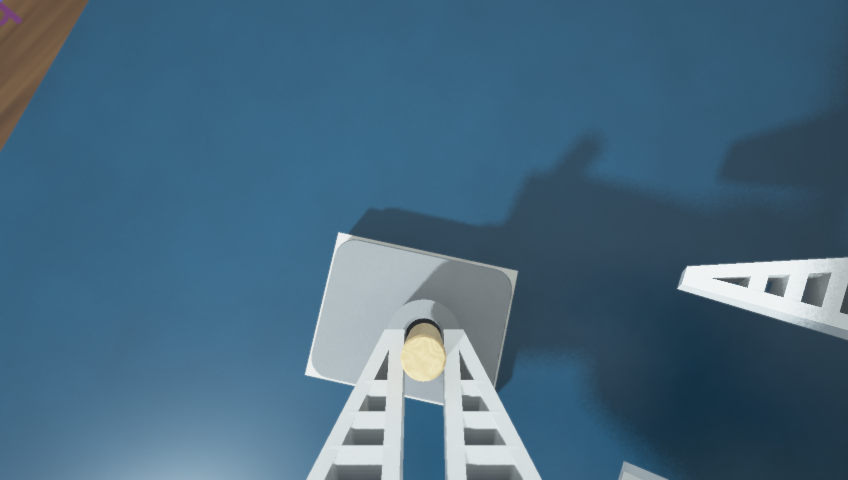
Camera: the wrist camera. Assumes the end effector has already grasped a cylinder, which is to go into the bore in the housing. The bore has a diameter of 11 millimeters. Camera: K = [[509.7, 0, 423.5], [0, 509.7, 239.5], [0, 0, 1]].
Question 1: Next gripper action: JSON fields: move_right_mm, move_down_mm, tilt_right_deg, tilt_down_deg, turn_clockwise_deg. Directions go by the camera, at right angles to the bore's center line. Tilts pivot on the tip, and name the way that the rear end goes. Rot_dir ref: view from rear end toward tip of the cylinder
{"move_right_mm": -0.2, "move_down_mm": 0.0, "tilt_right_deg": 0, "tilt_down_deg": 0, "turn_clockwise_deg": 0}
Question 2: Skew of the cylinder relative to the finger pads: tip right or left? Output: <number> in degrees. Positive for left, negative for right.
-0.3
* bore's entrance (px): (423, 337)
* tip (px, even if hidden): (424, 339)
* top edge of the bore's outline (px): (423, 318)
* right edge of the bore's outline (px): (442, 337)
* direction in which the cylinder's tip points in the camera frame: [0.00, 0.10, 0.99]
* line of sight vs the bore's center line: 4.7°
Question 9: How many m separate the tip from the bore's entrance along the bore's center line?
Unclear from nearly end-on: about 0.0050 to 0.0210 m. A look from the side would settle it.
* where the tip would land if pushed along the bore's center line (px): (424, 337)
